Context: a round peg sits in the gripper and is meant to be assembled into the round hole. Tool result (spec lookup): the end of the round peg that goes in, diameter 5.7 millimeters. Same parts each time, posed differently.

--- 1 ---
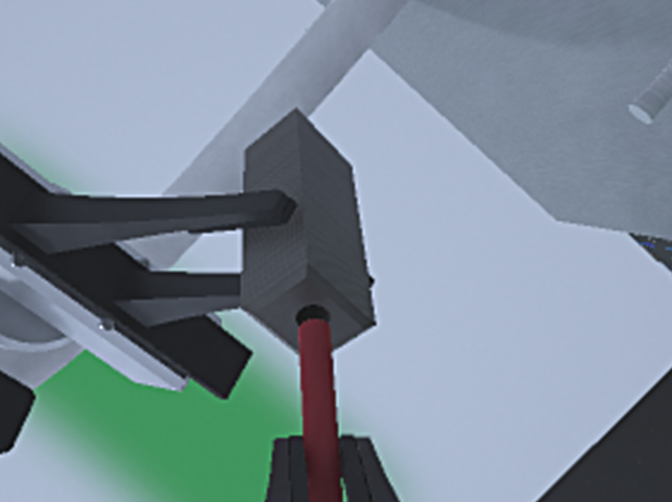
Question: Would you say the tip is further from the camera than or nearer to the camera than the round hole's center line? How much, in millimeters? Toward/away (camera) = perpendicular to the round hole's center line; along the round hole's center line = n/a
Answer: nearer, 1.8 mm
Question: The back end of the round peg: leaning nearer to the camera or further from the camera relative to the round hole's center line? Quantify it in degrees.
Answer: further, 13°
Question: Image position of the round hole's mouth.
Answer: (312, 317)
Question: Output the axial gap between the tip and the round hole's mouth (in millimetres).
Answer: 4.1 mm

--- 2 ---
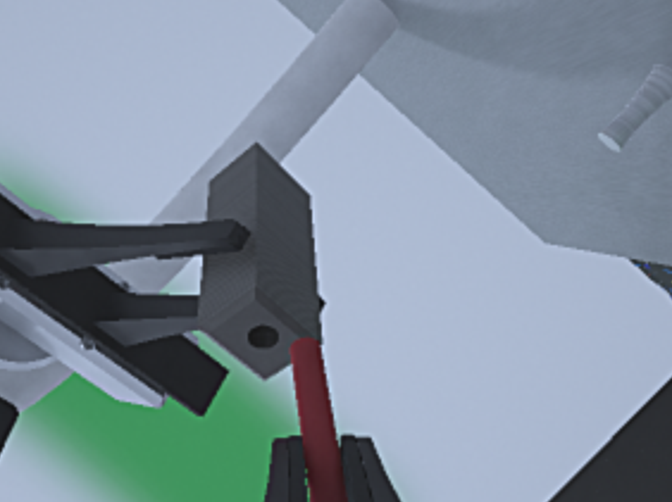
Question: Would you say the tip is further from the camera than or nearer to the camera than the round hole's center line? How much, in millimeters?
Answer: nearer, 6.6 mm
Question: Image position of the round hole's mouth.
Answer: (263, 337)
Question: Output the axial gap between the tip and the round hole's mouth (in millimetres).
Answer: 10.3 mm

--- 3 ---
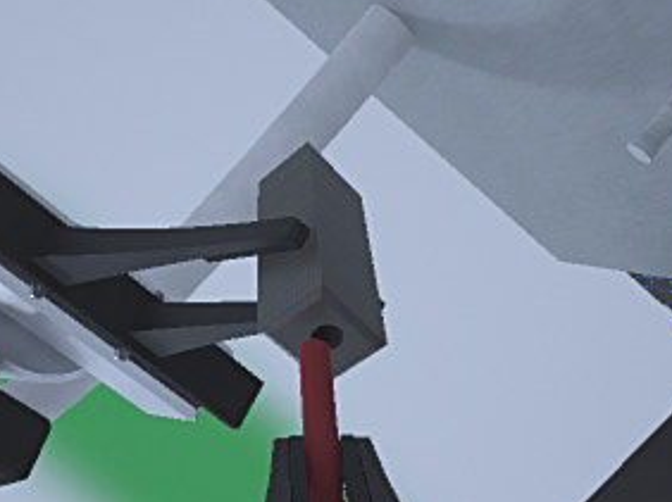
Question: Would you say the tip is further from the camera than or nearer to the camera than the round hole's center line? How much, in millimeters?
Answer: nearer, 2.3 mm
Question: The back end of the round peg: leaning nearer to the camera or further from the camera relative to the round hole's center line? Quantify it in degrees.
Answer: 0°
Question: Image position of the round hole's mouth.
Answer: (327, 337)
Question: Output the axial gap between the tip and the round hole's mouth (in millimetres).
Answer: 5.5 mm

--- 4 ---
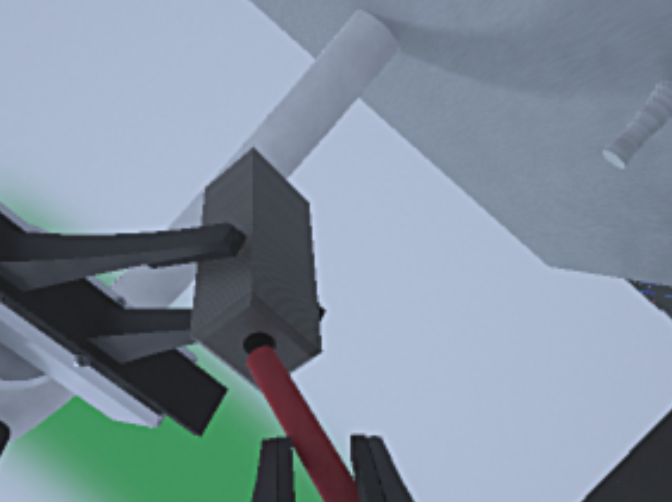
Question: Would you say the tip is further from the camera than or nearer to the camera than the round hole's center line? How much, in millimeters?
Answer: nearer, 1.3 mm
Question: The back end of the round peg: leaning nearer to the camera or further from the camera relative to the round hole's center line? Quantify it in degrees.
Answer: nearer, 1°
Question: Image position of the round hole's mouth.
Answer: (259, 345)
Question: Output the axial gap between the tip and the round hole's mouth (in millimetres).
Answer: 4.8 mm

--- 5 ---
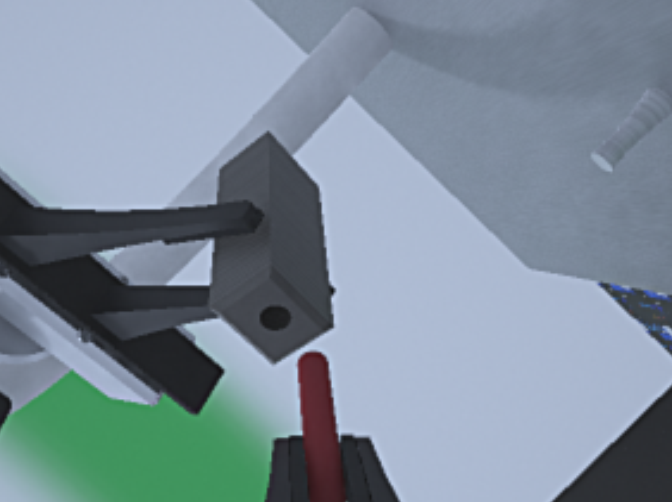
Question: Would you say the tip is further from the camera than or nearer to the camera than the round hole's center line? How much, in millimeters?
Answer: further, 1.0 mm
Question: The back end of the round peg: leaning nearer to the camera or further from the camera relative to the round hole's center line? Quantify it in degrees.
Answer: nearer, 8°
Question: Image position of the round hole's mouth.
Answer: (275, 318)
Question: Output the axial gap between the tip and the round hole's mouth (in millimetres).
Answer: 12.1 mm

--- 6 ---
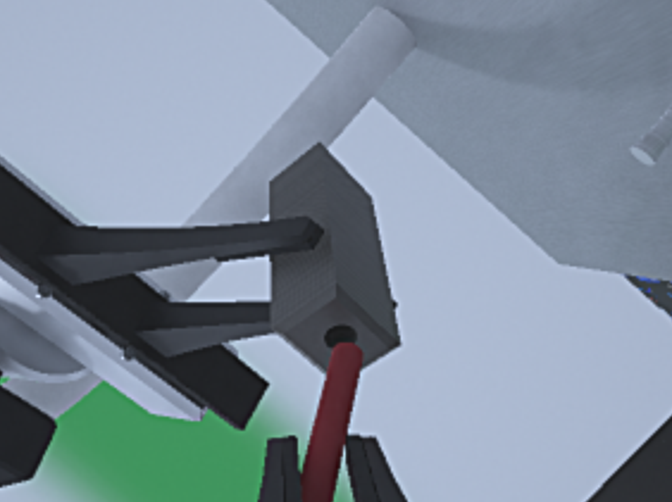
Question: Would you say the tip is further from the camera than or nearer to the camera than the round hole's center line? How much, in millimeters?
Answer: nearer, 1.3 mm
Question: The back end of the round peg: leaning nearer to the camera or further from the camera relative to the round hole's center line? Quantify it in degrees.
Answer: nearer, 3°
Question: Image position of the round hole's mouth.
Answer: (340, 337)
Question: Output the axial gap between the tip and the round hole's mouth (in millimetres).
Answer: 5.7 mm

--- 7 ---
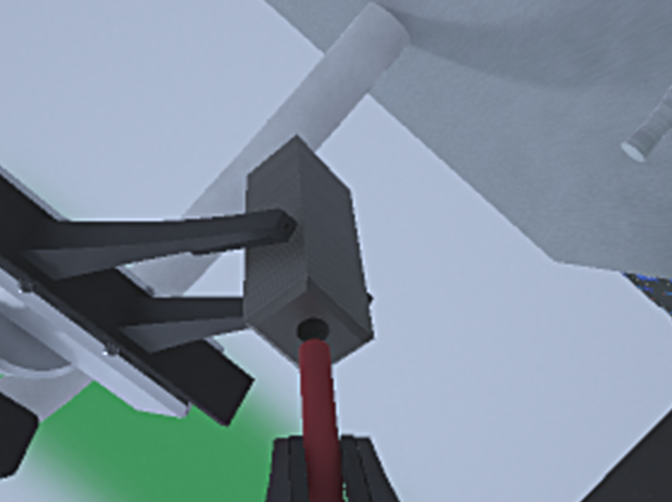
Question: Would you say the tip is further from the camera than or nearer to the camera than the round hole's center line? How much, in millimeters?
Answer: 0.0 mm
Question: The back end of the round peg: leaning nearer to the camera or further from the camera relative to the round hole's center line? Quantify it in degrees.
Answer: 0°
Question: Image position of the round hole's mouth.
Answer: (312, 331)
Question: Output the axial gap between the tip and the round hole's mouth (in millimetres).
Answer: 5.0 mm

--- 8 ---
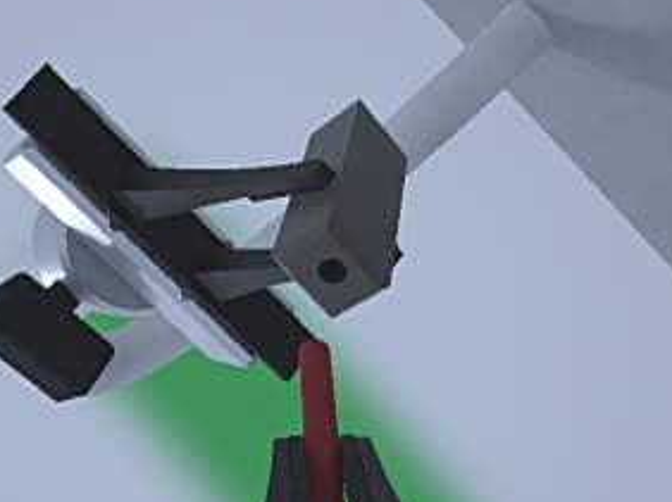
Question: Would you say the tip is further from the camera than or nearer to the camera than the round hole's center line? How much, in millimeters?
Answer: 0.0 mm
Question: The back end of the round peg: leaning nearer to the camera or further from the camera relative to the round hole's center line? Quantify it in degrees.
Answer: nearer, 2°
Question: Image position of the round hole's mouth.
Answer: (332, 271)
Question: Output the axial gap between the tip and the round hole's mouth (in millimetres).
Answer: 24.3 mm
